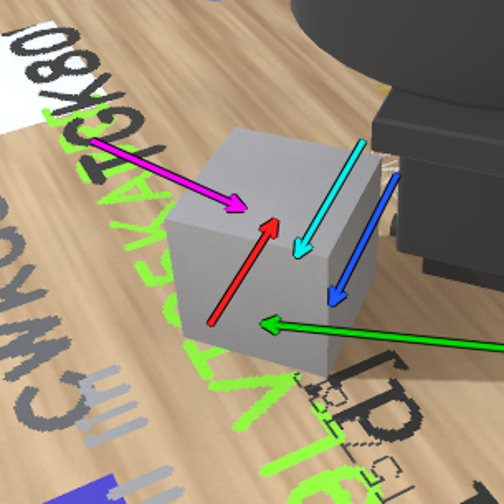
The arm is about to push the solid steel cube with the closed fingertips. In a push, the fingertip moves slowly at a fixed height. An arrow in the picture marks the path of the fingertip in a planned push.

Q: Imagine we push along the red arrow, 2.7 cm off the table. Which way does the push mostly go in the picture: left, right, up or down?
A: up

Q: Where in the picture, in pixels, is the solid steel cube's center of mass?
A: [280, 249]

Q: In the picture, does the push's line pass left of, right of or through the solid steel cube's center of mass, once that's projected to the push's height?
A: Through it

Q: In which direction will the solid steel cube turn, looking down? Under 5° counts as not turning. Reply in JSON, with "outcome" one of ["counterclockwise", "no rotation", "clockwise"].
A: {"outcome": "no rotation"}
